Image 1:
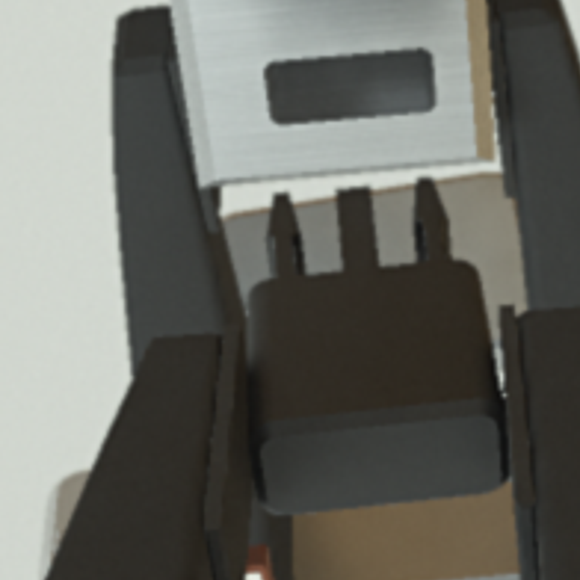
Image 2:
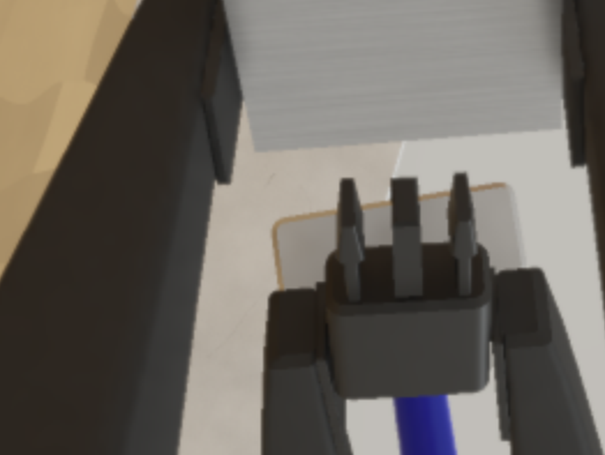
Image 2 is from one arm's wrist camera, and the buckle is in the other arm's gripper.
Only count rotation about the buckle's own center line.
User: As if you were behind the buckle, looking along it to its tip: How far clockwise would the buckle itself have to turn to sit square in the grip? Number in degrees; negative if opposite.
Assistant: 0
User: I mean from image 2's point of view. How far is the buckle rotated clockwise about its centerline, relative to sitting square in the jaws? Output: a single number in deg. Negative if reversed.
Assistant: 0
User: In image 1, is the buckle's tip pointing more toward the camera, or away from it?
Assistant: Away
